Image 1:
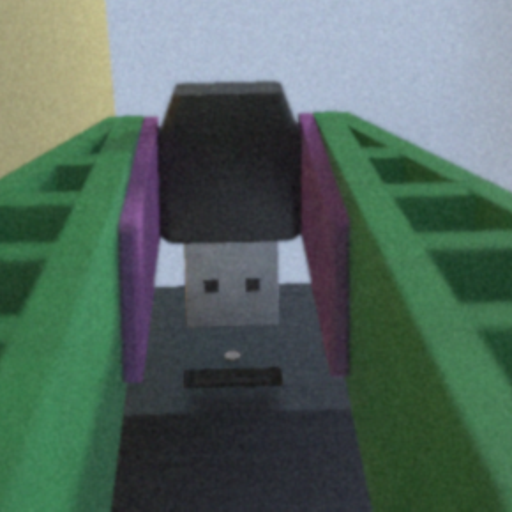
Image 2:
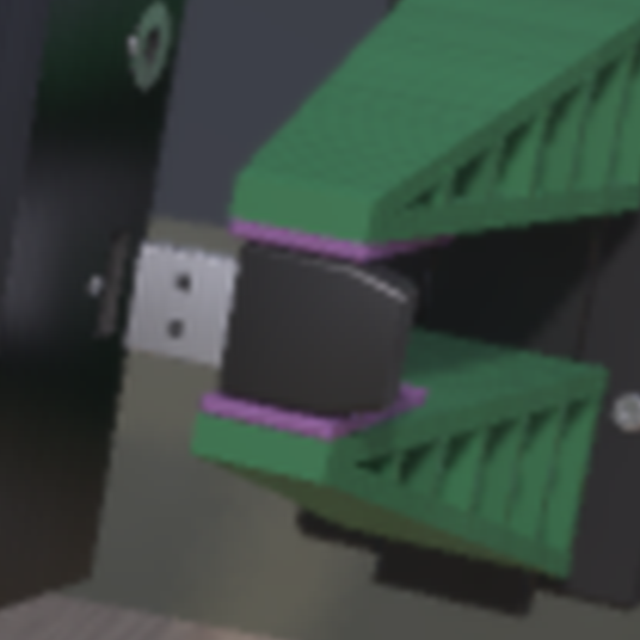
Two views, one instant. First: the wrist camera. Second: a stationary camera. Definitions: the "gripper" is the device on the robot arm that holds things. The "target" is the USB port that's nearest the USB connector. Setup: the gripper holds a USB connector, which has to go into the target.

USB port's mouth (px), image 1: (232, 377)
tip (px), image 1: (232, 319)
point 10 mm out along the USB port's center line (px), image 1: (231, 300)
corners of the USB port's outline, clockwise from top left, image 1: (184, 369), (281, 366), (283, 385), (182, 388)
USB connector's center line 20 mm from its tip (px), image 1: (229, 171)
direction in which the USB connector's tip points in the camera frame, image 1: [0.01, 0.99, 0.15]
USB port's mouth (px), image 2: (112, 282)
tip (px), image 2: (138, 294)
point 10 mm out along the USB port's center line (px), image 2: (192, 299)
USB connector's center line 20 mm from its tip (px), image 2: (306, 329)
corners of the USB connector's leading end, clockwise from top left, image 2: (140, 243), (153, 240), (136, 344), (123, 347)
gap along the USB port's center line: 5.4 mm
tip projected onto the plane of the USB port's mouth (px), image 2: (95, 284)
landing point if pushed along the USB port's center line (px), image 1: (232, 359)

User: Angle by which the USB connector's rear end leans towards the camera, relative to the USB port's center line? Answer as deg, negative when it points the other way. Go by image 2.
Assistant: -3

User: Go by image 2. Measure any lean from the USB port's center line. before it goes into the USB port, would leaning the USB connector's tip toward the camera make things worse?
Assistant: yes

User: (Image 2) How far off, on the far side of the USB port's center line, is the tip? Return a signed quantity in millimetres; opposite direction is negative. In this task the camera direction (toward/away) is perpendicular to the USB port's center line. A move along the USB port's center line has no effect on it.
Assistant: -4.9

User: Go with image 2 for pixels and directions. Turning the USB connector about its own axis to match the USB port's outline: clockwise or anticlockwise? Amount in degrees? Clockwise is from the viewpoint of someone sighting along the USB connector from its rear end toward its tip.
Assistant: 0 deg

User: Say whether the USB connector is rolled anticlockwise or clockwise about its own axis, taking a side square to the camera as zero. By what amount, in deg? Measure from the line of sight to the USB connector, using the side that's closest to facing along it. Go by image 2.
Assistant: 8 deg anticlockwise

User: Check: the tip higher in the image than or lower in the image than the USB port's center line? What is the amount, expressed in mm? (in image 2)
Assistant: 0.6 mm lower

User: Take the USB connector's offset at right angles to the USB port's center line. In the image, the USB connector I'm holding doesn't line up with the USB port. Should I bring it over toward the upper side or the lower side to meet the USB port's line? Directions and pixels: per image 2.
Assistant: upper
